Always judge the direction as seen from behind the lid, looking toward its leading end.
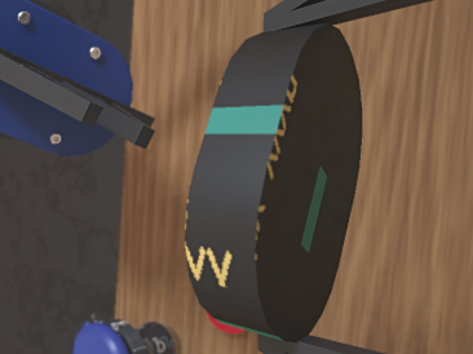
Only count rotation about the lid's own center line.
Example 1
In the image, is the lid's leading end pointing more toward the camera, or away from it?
Away
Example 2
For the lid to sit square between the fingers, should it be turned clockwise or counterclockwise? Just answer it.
Counterclockwise
